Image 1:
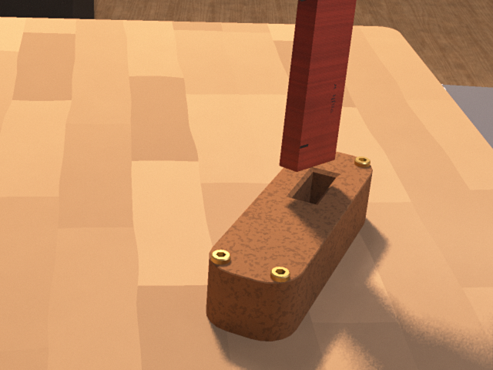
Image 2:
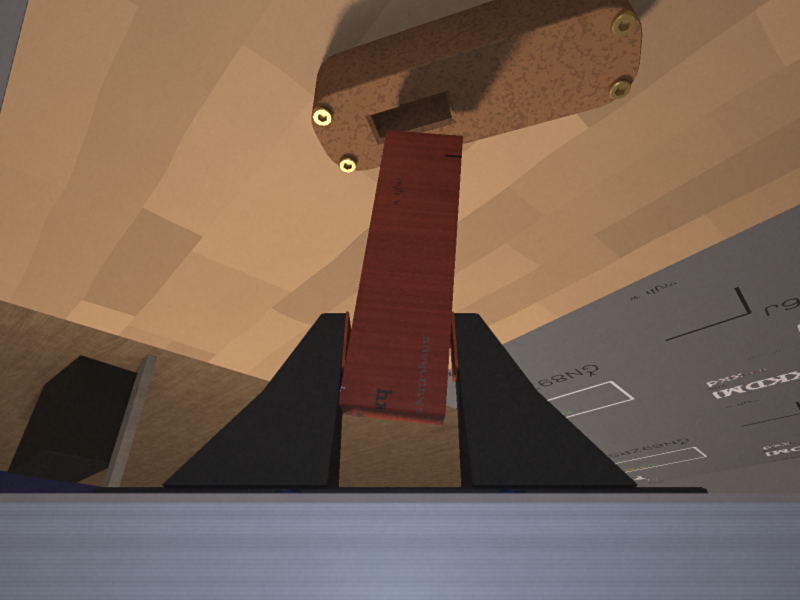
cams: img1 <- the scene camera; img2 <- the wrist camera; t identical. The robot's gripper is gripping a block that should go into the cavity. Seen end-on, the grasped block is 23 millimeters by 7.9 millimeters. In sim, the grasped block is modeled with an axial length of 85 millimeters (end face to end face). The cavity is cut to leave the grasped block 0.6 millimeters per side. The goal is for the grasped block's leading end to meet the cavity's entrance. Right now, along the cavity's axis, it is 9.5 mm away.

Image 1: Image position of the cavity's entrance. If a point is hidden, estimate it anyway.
[314, 185]

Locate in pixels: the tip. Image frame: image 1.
[307, 163]

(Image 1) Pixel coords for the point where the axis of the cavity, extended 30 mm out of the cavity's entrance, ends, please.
[323, 109]

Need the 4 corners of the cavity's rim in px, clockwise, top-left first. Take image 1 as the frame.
[313, 168], [336, 174], [315, 202], [290, 196]

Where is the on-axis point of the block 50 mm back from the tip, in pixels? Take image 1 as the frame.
[324, 23]

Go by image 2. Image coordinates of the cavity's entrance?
[411, 119]

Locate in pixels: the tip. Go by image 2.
[424, 142]

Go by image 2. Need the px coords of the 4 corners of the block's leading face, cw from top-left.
[386, 129], [463, 135], [460, 155], [387, 149]

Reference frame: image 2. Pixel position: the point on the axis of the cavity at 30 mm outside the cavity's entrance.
[415, 185]

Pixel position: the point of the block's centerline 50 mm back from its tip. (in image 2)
[407, 279]

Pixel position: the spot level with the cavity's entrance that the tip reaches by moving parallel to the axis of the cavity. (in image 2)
[422, 123]

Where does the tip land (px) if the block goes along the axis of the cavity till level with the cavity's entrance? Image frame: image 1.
[304, 186]

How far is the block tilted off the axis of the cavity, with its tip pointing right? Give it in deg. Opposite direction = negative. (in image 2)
8

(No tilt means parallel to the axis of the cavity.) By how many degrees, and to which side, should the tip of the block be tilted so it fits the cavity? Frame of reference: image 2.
8° to the left

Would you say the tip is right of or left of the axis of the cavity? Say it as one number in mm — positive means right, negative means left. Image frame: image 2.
3.4

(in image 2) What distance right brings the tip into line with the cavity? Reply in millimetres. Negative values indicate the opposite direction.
-3.4

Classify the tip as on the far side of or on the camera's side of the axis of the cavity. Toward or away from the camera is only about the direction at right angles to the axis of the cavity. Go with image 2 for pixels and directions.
far side

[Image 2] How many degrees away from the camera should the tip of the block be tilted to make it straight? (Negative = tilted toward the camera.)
4°

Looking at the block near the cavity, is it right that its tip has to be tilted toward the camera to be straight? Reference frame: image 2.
No

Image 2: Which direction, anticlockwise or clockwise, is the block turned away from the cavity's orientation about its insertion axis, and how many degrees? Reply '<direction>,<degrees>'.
clockwise,18

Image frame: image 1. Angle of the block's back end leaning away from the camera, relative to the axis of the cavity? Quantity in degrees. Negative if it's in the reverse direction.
8

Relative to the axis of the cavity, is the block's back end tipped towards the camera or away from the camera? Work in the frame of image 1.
away
